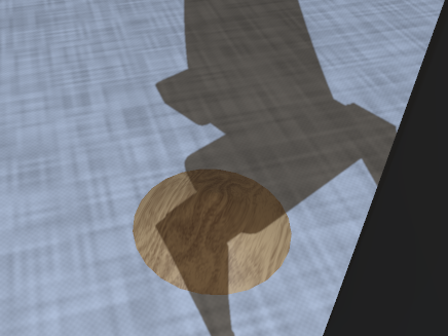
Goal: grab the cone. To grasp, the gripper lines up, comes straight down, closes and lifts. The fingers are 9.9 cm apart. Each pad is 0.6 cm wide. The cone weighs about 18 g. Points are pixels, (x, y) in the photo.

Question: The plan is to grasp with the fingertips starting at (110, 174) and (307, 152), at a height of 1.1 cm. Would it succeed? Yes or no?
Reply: No
